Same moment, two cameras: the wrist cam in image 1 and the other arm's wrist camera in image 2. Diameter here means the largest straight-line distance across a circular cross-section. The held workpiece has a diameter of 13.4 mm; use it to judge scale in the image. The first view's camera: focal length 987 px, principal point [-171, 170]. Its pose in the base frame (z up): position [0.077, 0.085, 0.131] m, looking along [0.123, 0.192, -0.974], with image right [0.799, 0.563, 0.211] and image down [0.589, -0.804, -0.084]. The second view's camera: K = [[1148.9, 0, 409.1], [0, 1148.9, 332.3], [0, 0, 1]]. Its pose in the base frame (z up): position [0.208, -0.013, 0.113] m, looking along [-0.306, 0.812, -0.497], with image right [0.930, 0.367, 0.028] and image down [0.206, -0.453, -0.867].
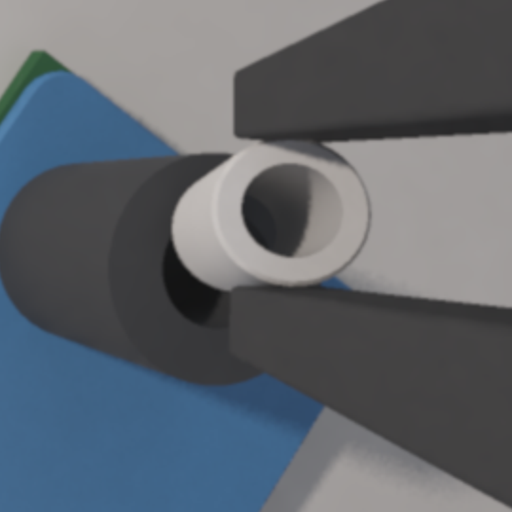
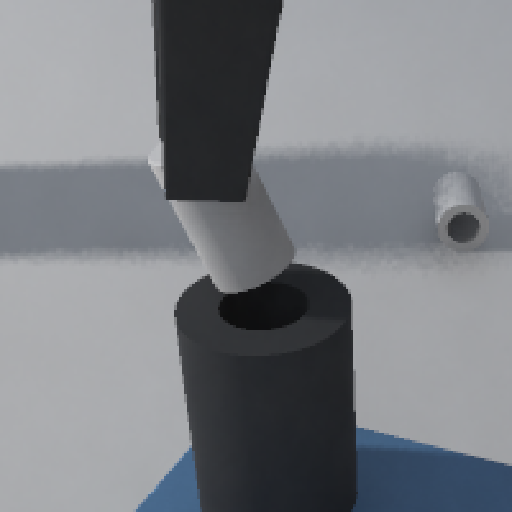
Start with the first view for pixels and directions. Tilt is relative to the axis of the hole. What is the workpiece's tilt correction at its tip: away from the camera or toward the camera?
The tip needs 20.7° toward the camera.
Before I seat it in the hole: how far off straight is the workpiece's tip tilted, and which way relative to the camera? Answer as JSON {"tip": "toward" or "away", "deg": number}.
{"tip": "away", "deg": 20.7}
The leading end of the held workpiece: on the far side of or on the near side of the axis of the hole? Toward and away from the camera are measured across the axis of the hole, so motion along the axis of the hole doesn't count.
Near side
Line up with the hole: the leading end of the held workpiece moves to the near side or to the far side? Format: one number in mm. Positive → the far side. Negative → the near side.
0.7
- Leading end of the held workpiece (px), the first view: [235, 230]
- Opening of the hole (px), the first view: [217, 268]
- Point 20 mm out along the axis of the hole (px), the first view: [334, 284]
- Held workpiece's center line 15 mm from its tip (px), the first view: [270, 218]
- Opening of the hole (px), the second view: [263, 305]
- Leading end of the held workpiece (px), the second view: [255, 267]
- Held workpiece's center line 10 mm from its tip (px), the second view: [227, 212]
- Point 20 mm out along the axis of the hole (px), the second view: [253, 186]
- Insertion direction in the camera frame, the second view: [0.00, 0.83, 0.56]
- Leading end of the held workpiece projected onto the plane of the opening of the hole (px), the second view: [257, 290]
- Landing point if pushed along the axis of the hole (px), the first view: [214, 229]
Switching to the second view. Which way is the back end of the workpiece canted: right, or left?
It's canted left.
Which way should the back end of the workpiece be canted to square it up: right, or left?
It should be canted right.
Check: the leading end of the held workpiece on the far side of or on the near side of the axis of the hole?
Far side
